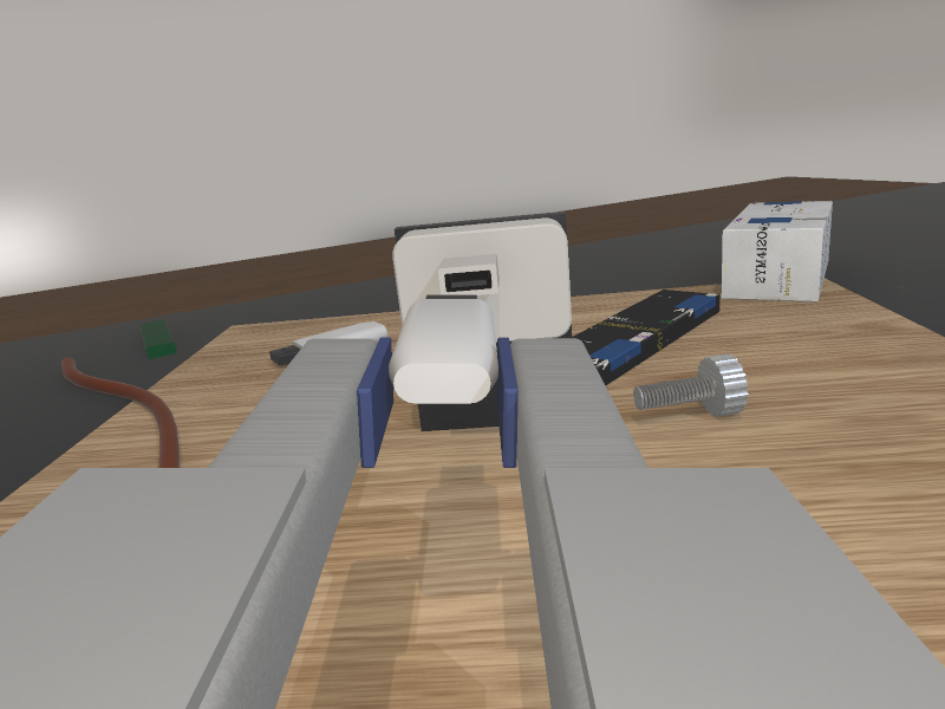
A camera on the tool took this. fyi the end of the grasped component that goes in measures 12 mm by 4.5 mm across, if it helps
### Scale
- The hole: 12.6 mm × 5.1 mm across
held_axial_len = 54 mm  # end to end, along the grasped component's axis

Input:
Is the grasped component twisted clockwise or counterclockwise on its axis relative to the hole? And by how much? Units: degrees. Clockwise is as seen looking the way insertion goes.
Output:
6° clockwise
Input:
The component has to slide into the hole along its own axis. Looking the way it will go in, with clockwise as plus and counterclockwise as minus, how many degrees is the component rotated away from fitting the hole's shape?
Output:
+6°
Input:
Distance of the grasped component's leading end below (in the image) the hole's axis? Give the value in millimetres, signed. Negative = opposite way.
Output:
+0.2
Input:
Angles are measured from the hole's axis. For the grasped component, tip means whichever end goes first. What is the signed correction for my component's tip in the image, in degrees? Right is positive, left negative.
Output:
3°
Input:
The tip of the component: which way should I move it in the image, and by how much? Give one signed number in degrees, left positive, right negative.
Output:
-3°
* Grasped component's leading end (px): [451, 303]
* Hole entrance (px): [468, 281]
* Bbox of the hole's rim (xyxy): [444, 269, 492, 292]
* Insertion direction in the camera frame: [0.05, -0.33, 0.94]
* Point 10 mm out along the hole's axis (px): [466, 290]
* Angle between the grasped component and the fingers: 0°
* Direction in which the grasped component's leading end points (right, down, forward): [0.00, -0.31, 0.95]
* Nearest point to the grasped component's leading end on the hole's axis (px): [462, 303]
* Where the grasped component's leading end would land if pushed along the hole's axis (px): [458, 281]
